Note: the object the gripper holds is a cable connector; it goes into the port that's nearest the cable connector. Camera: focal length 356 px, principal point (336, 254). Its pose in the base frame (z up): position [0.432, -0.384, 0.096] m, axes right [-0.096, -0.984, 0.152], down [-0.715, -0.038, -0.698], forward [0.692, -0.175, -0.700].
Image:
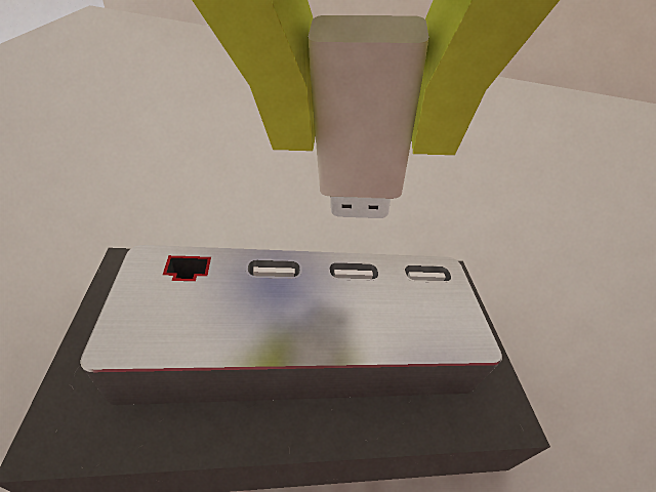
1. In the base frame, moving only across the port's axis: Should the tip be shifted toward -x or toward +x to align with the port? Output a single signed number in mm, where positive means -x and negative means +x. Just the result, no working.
0

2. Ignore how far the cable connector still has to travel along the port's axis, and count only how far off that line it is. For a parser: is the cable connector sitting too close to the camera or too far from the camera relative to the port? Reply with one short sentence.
It is too close to the camera.

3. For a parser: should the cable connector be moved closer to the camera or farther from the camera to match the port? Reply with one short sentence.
It should be moved farther from the camera.

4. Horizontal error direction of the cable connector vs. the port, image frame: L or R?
L

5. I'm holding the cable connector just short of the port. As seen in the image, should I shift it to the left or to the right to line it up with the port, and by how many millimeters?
To the right, 3 mm

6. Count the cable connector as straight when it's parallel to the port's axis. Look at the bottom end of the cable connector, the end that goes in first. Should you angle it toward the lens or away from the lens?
toward

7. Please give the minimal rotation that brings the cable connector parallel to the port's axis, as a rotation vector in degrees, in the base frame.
[11, 9, 0]

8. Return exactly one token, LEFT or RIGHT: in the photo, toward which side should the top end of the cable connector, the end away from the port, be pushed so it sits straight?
RIGHT

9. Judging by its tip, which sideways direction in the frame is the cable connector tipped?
Right

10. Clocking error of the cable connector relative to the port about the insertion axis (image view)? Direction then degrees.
CW 9 deg

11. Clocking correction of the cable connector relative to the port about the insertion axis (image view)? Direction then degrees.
CCW 9 deg

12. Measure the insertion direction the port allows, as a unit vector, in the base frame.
[0.00, 0.00, -1.00]

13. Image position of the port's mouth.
(354, 270)

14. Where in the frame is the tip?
(359, 209)

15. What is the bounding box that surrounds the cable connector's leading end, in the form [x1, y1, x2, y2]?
[331, 200, 388, 219]

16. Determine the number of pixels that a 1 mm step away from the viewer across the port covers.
2.0

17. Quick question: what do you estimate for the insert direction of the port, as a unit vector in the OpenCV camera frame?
[-0.15, 0.70, 0.70]

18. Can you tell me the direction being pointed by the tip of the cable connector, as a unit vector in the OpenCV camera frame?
[0.02, 0.58, 0.82]

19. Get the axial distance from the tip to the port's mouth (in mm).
28

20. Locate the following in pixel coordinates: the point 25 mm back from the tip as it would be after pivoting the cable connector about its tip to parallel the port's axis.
(379, 132)

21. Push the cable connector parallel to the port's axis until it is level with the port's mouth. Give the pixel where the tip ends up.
(344, 270)
